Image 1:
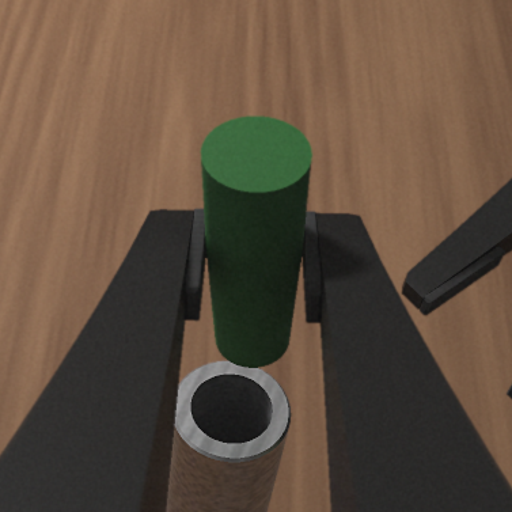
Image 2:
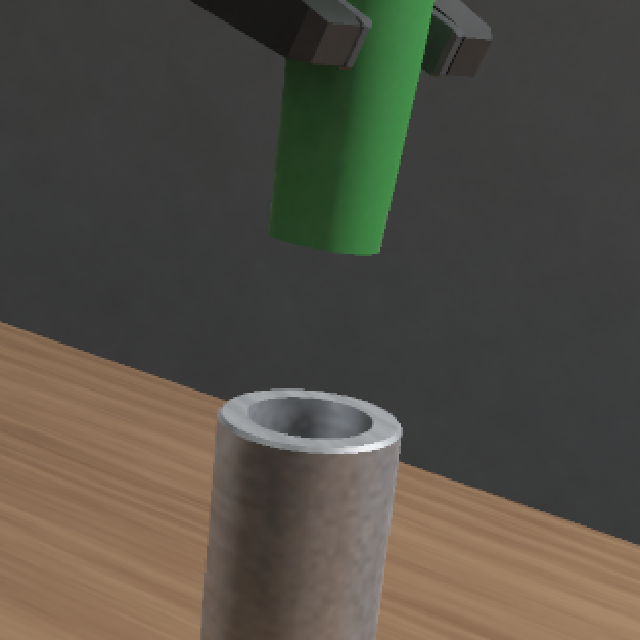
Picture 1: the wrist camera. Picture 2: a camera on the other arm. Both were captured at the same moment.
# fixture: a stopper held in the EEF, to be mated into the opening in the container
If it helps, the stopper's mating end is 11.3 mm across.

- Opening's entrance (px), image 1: (231,408)
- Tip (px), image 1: (252,337)
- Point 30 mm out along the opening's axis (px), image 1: (257,268)
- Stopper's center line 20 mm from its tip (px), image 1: (254,232)
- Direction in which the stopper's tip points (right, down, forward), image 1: [-0.03, 0.67, 0.74]
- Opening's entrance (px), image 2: (310,417)
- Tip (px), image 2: (324,242)
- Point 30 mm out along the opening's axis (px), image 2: (345,65)
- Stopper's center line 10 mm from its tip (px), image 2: (343,119)
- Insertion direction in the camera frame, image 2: [-0.08, 0.87, 0.49]
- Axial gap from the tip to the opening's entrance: 15.9 mm
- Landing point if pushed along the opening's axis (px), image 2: (306,420)
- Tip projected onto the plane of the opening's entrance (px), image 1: (239,405)

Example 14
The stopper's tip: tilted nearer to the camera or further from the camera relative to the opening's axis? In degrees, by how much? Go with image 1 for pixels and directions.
1 deg further

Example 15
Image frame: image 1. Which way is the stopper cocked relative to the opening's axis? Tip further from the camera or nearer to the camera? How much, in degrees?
1 deg further

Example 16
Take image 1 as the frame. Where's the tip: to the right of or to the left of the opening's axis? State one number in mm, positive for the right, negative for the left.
+1.0

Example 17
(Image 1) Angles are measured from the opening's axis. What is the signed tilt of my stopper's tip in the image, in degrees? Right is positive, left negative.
6°

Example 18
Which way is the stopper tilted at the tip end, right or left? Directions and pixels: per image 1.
Right

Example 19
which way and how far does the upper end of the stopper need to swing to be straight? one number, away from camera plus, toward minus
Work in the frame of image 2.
-5°

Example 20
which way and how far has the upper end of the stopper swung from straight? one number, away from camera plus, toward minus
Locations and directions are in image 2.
+5°

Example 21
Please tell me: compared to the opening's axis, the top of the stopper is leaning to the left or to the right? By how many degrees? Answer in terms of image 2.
4 deg right

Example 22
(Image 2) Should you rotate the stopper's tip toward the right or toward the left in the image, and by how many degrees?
Toward the right, 4°

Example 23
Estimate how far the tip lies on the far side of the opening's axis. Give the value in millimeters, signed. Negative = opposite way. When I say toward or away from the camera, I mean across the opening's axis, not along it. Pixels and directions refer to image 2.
-1.1

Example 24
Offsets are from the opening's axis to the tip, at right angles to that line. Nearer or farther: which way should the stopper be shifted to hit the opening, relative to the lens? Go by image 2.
Farther
